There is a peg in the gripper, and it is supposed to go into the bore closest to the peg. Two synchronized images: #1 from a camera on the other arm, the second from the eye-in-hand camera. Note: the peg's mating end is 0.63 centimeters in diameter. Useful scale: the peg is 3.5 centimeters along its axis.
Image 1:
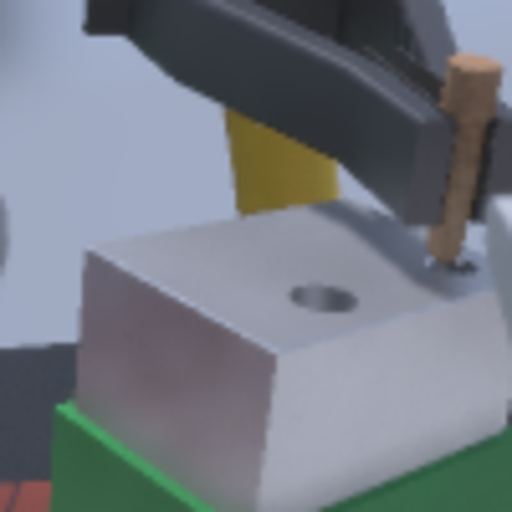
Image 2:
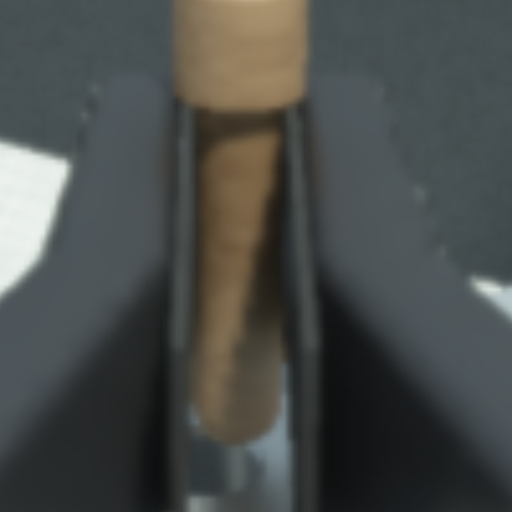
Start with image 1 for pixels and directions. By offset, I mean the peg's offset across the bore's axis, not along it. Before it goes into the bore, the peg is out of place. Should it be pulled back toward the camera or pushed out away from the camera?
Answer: Pushed out
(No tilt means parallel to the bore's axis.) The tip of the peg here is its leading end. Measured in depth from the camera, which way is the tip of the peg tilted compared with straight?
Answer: Away from the camera
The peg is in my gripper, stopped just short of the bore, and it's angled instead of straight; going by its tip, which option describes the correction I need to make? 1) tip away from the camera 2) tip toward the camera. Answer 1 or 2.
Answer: 2
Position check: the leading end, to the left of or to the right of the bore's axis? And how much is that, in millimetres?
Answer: 1.8 mm left
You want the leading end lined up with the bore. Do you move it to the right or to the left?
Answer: right
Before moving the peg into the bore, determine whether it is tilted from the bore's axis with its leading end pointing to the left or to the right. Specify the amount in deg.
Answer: 0.5° left
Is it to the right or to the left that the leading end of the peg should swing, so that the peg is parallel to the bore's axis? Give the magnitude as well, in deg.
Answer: 0.5° right
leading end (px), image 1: [442, 260]
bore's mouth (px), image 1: [452, 265]
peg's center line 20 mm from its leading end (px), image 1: [461, 148]
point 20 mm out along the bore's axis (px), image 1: [471, 151]
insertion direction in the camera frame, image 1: [-0.11, 0.95, 0.31]
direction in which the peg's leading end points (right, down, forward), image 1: [-0.10, 0.92, 0.39]
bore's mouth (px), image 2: [203, 459]
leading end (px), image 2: [237, 439]
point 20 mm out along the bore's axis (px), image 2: [193, 208]
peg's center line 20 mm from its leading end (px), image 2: [238, 177]
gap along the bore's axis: 1.1 mm
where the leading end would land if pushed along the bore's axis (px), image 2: [238, 452]
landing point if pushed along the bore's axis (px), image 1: [441, 266]
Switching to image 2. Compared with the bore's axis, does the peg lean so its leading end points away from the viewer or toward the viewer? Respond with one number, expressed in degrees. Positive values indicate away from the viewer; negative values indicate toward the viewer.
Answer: -4.5
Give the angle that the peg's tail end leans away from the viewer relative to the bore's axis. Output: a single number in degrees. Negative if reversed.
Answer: 4.5
